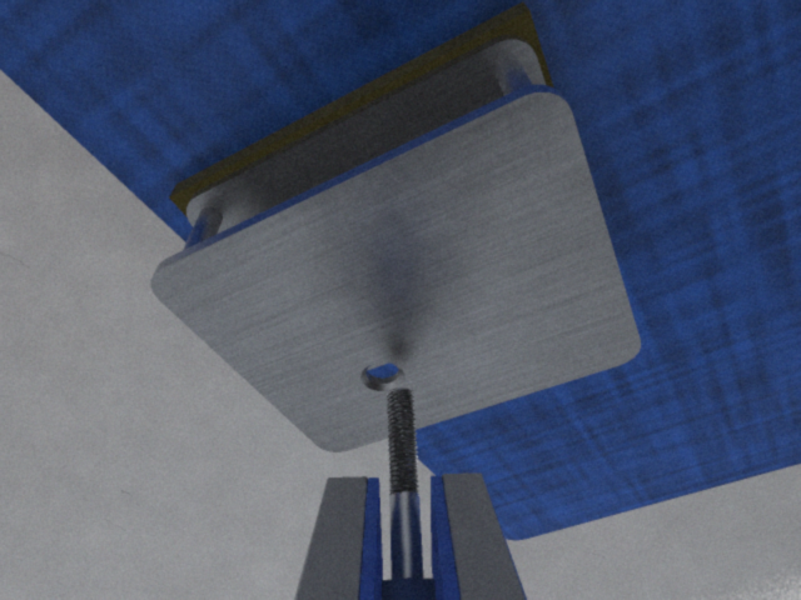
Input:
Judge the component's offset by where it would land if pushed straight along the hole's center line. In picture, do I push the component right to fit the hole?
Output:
No
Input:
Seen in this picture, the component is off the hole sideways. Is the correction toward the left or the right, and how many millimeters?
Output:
Toward the left, 3.8 mm
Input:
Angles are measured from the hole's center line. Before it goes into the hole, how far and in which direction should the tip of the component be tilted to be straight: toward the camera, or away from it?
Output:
16° away from the camera
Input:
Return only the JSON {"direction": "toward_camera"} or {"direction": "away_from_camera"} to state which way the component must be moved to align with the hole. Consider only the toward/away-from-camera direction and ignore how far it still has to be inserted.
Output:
{"direction": "away_from_camera"}
